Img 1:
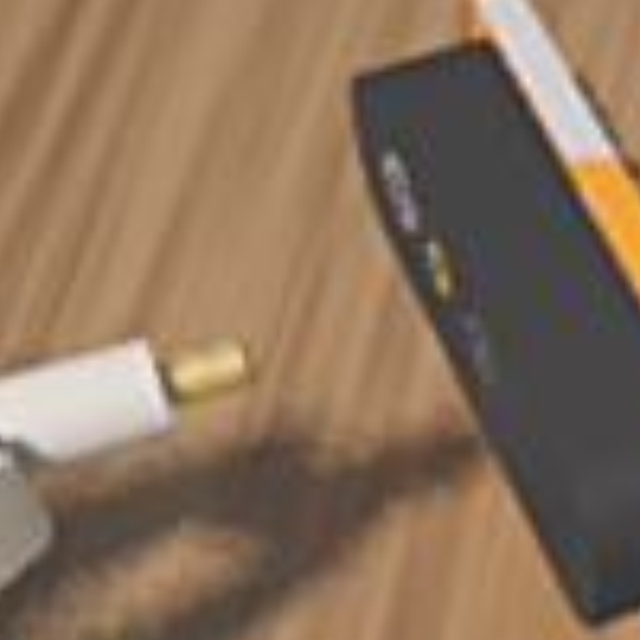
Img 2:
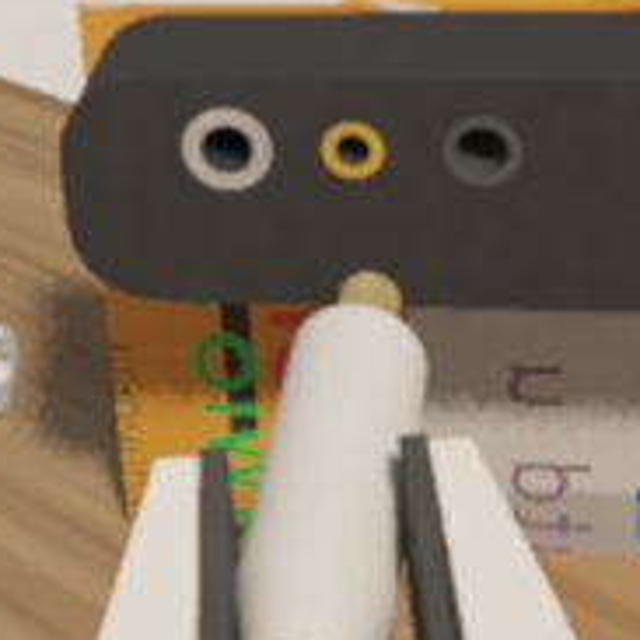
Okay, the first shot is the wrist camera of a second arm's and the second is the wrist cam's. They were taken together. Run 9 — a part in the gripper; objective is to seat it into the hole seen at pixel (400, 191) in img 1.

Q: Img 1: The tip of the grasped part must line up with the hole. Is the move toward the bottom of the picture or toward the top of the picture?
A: up
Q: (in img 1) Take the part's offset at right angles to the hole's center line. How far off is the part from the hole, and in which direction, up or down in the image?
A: 13.7 mm down
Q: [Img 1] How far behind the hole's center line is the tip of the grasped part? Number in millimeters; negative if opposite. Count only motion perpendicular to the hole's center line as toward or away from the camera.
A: -10.0
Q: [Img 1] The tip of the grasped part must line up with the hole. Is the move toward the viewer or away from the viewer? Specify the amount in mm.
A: 10.0 mm away
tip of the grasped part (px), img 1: (249, 360)
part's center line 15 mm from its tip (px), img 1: (126, 396)
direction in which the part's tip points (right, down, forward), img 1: [0.93, -0.31, 0.20]
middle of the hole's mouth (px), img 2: (227, 149)
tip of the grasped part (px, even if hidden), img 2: (371, 294)
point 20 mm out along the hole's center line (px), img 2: (198, 247)
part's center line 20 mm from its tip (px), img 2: (346, 429)
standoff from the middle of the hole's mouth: 25.4 mm
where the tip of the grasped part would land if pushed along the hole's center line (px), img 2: (385, 161)
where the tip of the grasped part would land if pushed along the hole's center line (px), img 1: (450, 295)
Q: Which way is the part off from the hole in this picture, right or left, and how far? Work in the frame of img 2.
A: Right, 16.7 mm
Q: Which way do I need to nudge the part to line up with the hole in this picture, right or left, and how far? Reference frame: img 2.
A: Left, 16.7 mm
